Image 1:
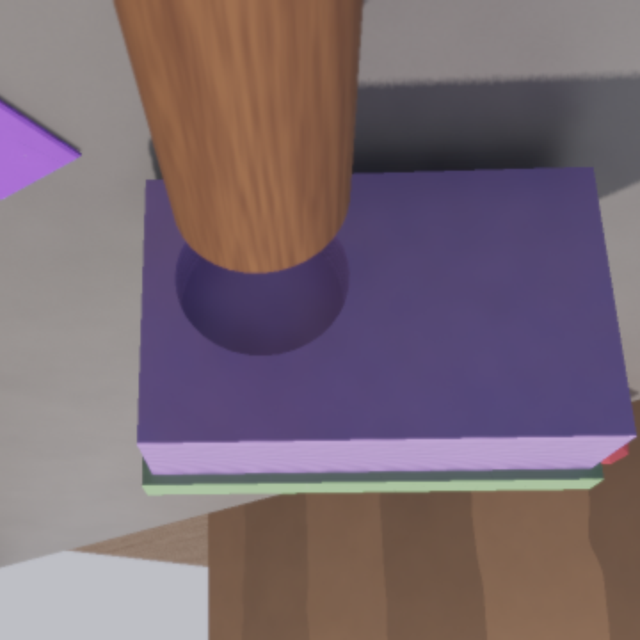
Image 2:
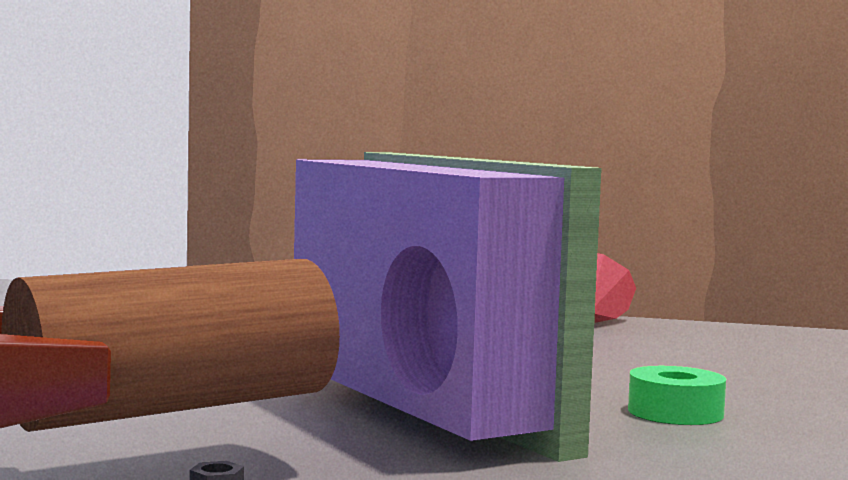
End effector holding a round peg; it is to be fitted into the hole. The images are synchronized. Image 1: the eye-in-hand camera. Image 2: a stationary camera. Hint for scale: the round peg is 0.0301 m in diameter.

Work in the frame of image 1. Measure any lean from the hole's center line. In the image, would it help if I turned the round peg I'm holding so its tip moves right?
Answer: No
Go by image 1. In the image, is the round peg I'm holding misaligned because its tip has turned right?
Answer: Yes
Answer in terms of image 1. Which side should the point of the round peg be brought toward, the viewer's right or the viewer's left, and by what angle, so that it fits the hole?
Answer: The viewer's left, 3°
